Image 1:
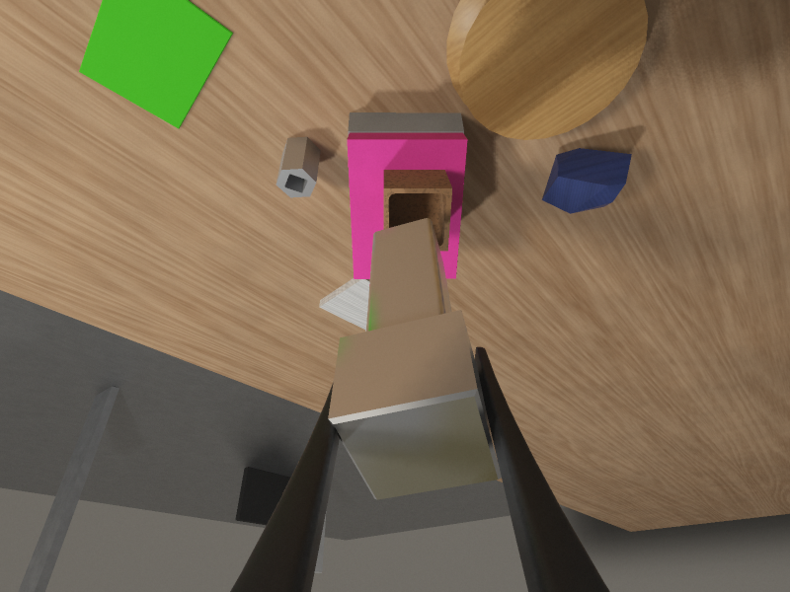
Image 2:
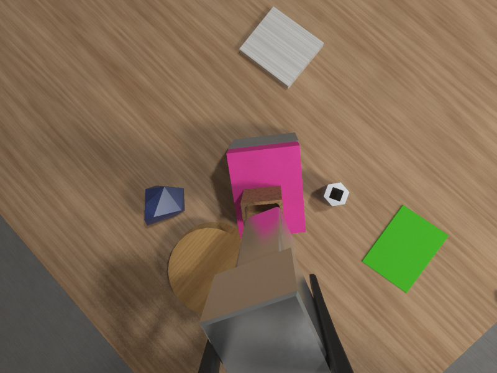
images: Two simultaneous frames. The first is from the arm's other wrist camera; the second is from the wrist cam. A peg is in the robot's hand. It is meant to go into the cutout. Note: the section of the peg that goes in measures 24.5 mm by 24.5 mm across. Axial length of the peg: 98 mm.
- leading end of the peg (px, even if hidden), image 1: (409, 249)
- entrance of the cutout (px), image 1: (417, 220)
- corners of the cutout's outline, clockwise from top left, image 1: (388, 193), (446, 193), (443, 246), (388, 246)
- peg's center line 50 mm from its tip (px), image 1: (413, 326)
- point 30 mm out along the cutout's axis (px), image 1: (421, 249)
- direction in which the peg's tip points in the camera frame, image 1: [0.00, -0.58, 0.81]
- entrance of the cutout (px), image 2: (263, 220)
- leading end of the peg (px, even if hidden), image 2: (268, 228)
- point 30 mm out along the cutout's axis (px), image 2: (262, 242)
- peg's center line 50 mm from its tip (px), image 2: (268, 270)
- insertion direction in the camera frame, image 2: [0.07, -0.35, 0.94]
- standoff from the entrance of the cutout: 21 mm
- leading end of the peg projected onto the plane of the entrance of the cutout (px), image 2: (268, 214)
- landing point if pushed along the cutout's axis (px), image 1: (407, 229)
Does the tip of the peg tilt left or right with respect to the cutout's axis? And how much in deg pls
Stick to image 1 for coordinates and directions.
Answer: right, 1.4°
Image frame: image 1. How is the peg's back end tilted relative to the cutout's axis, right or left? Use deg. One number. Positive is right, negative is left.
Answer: -1.4
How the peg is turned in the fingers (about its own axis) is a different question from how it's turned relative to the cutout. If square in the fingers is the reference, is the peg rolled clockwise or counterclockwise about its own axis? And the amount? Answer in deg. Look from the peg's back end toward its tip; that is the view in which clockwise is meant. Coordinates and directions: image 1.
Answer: counterclockwise, 16.8°
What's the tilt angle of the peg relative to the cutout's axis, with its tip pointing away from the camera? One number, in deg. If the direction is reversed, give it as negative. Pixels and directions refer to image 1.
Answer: -4.6
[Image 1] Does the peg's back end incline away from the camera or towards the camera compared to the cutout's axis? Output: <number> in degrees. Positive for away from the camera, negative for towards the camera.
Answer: 4.6
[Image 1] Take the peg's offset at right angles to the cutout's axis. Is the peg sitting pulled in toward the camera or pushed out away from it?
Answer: Pushed out away from the camera, 4 mm.
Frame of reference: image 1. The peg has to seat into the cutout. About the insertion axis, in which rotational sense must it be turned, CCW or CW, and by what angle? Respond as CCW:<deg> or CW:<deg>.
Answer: CW:16.8
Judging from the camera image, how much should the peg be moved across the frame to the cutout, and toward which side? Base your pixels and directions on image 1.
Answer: 5 mm toward the right
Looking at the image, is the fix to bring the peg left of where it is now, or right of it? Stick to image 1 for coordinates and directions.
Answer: The fix is to bring it right.
